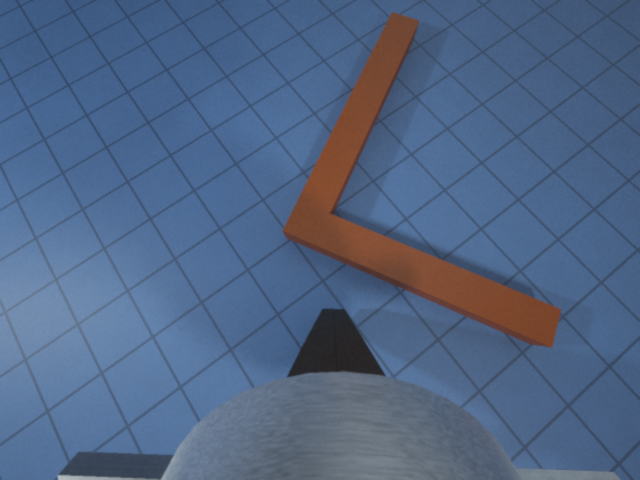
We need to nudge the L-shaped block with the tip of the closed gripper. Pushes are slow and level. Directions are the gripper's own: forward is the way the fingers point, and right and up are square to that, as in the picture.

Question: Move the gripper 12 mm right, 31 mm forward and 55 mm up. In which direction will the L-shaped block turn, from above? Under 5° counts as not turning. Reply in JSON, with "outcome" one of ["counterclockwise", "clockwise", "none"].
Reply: {"outcome": "clockwise"}
